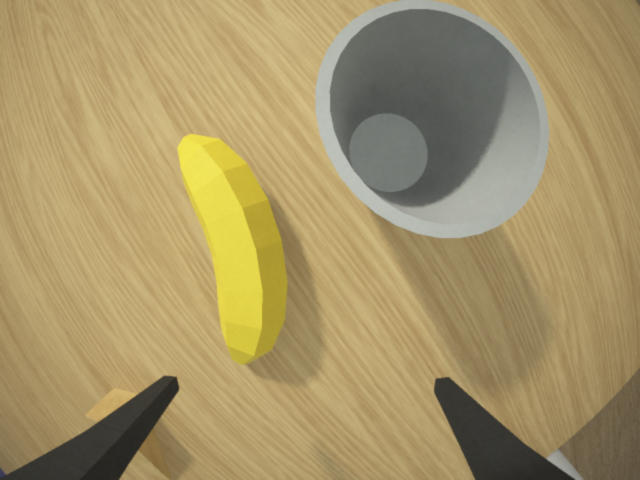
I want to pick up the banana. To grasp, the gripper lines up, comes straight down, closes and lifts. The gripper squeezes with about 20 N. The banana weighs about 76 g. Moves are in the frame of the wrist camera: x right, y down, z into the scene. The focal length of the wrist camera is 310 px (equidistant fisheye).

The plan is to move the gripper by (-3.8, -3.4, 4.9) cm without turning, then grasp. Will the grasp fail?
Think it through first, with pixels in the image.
Open fingertips: (150, 279) and (329, 280)
Their height above the table: 1.0 cm
Way in: clear.
The fingers overlap it by 2.1 cm from their tips.
Width at the pads: 3.6 cm
Once gripped, the pads press on it about 5° from head-on.
Weight: about 76 g
Center of mass: (236, 250), 1.7 cm horizontally from the middle of where it's gripped
The pads can hold that.
Answer: No

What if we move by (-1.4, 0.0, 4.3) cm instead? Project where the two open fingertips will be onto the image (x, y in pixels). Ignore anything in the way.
(188, 345) and (377, 348)

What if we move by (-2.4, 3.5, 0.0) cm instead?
(144, 440) and (366, 461)

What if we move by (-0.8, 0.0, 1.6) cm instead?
(177, 365) and (404, 369)

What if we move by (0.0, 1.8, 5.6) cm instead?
(222, 369) and (397, 369)
